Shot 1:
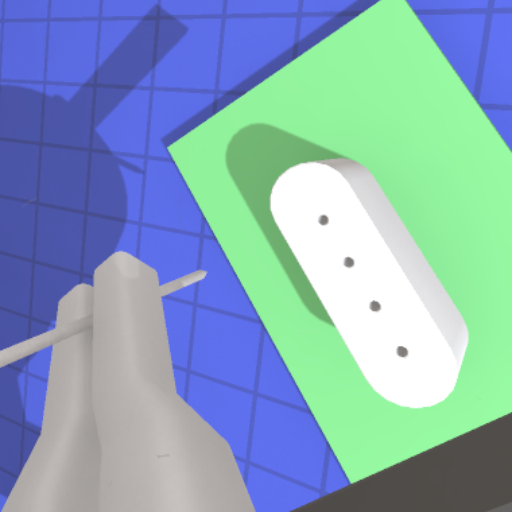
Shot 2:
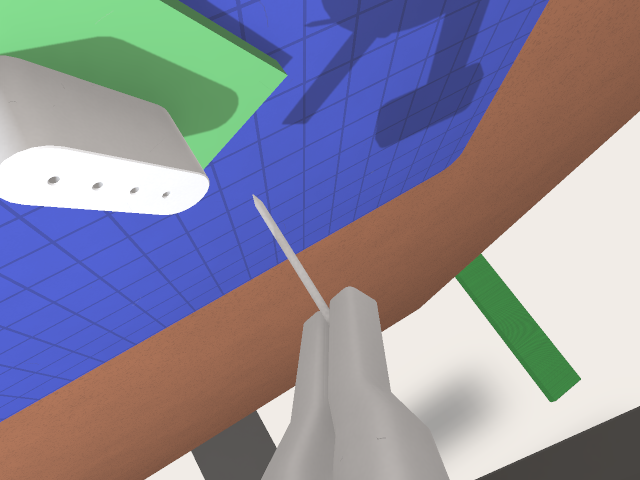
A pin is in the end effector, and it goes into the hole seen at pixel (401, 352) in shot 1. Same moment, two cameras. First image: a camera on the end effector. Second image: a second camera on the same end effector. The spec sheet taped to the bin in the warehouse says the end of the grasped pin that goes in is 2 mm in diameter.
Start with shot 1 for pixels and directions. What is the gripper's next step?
Shift the pin 36.7 mm right and 16.0 mm down in the image. Then slide it straight in.
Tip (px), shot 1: [206, 272]
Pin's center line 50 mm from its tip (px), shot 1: [74, 327]
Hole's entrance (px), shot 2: [54, 180]
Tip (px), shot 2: [253, 194]
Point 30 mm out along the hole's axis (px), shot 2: [107, 292]
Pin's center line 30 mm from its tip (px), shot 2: [314, 293]
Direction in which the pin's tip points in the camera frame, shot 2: [-0.52, -0.80, 0.30]
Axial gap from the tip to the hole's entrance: 18.9 mm
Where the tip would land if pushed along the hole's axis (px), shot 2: [218, 140]
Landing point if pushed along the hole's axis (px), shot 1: [238, 258]
